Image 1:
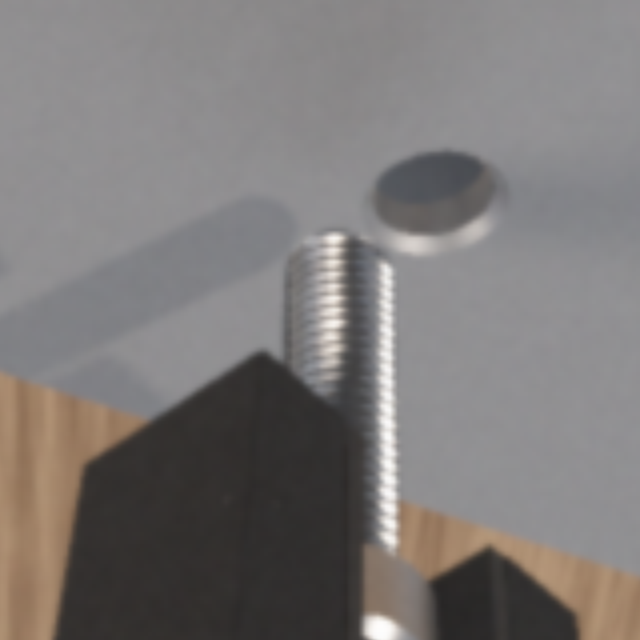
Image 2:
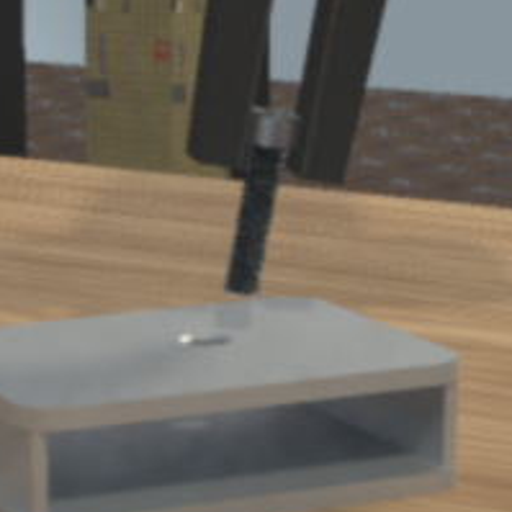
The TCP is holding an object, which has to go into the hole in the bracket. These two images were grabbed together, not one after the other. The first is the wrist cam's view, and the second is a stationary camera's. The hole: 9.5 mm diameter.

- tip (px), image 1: [339, 268]
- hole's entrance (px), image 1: [435, 203]
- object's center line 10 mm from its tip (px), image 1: [338, 363]
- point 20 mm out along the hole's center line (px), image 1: [478, 412]
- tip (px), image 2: [240, 293]
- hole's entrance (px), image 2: [206, 339]
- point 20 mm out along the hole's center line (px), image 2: [205, 245]
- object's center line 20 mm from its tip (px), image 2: [257, 200]
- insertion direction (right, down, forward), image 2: [0.02, 0.97, 0.24]
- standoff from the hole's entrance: 0.86 cm
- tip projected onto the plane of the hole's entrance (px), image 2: [240, 333]
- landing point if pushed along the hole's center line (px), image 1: [325, 182]
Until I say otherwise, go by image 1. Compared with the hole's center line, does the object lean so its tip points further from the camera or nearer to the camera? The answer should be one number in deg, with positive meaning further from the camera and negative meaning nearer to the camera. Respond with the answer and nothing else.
+9
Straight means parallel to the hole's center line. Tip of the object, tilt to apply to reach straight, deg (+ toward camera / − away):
9°
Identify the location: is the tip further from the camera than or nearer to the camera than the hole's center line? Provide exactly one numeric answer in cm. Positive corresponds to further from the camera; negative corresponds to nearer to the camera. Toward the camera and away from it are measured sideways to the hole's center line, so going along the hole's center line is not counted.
-0.45
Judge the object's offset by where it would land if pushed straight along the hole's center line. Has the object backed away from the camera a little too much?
No
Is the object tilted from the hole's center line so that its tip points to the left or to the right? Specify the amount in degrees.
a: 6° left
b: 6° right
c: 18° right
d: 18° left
b
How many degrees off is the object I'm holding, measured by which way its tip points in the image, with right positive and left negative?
6°
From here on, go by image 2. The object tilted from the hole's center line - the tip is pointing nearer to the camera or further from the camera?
nearer
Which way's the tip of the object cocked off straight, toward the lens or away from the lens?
Toward
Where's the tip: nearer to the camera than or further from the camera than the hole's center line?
further
